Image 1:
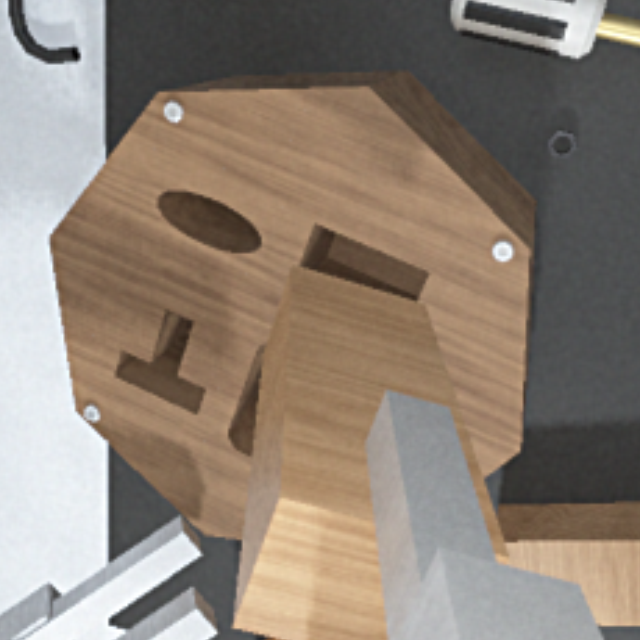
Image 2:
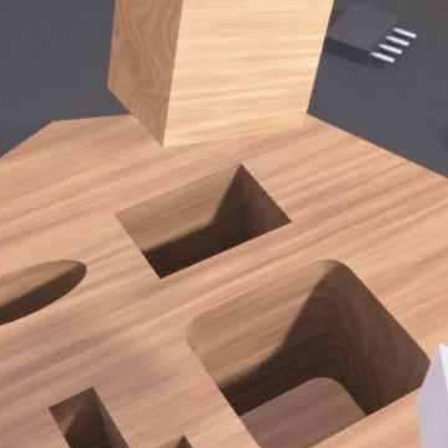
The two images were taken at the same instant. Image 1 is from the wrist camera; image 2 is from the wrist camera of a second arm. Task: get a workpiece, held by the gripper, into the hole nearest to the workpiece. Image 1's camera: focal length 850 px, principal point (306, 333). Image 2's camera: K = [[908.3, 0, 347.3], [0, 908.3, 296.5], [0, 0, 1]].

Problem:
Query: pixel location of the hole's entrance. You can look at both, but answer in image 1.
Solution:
(356, 286)
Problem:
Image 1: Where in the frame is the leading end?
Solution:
(343, 328)
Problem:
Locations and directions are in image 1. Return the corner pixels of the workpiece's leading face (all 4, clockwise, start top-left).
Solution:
(292, 264), (425, 304), (391, 387), (263, 351)
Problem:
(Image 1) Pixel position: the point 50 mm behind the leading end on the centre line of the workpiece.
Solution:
(351, 409)
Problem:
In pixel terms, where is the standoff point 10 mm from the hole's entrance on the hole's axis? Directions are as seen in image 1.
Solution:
(349, 295)
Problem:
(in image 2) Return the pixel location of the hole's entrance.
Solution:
(203, 217)
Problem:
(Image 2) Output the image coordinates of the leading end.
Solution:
(206, 108)
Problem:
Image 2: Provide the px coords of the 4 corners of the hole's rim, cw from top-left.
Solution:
(113, 213), (240, 162), (292, 222), (160, 279)
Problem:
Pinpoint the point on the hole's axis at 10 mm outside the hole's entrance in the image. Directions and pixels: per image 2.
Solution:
(200, 192)
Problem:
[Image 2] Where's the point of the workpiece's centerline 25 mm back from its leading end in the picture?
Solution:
(222, 17)
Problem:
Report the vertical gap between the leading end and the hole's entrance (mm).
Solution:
37.1 mm
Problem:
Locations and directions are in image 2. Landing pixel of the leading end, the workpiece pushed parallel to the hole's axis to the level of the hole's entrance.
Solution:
(216, 210)
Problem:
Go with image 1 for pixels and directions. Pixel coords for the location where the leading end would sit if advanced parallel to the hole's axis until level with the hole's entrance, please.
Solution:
(368, 291)
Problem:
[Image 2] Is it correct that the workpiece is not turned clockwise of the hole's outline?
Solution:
Yes
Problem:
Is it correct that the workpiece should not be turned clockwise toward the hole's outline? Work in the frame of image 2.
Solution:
No
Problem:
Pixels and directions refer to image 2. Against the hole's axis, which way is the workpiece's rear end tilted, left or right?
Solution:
right
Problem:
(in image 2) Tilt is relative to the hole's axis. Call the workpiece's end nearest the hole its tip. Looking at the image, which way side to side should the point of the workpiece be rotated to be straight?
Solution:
Right
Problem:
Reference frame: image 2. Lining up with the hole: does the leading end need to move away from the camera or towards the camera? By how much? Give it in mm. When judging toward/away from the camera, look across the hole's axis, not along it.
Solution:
towards, 2.2 mm
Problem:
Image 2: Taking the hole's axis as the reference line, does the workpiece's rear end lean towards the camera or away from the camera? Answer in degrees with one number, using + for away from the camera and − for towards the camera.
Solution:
9
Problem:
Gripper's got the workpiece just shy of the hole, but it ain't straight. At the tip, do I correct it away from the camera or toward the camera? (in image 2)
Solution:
Away
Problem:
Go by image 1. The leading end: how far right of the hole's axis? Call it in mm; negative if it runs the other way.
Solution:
4.5
